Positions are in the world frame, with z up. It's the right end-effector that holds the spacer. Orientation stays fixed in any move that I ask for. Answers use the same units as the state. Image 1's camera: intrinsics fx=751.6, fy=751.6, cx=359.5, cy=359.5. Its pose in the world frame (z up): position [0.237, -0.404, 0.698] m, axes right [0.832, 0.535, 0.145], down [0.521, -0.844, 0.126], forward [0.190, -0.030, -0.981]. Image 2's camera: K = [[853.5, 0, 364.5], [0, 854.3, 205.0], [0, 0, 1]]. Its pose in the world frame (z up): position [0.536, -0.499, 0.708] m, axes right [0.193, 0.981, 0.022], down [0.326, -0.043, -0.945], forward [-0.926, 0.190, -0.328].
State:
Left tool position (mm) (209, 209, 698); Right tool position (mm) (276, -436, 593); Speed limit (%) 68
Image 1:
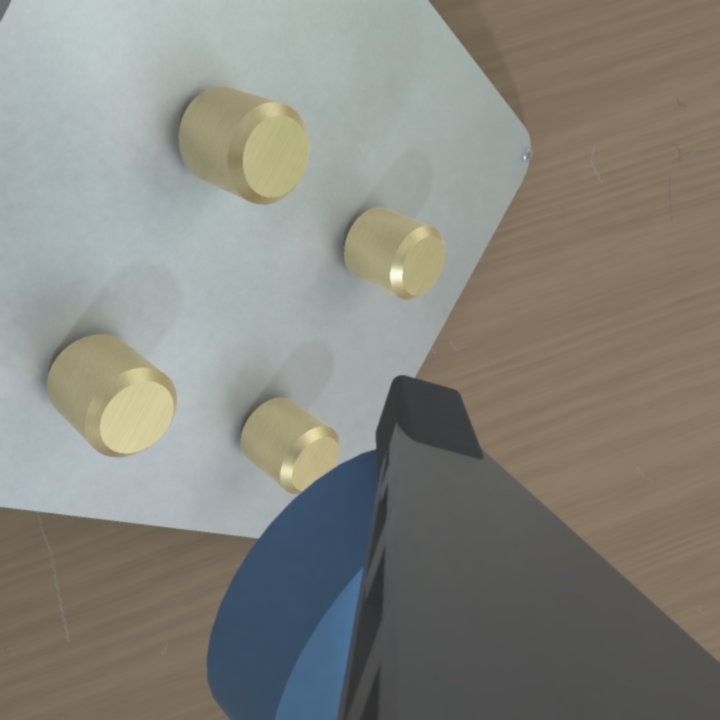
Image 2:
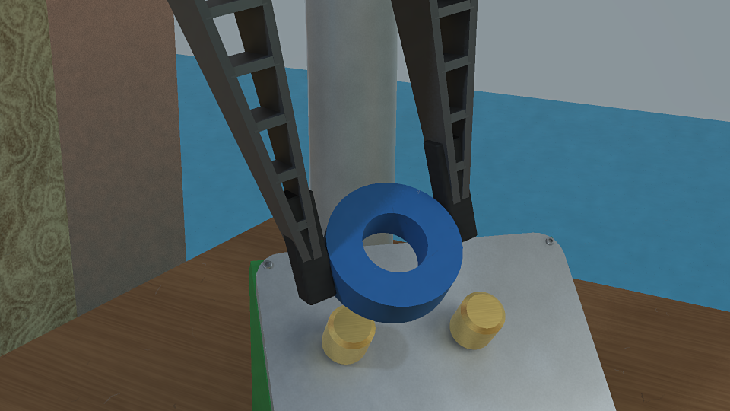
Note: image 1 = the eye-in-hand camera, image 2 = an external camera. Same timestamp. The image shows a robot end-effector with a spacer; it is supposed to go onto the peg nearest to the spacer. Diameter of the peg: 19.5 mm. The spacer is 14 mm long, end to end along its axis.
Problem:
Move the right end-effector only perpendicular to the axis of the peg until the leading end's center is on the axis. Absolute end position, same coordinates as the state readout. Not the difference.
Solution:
(275, -438, 594)
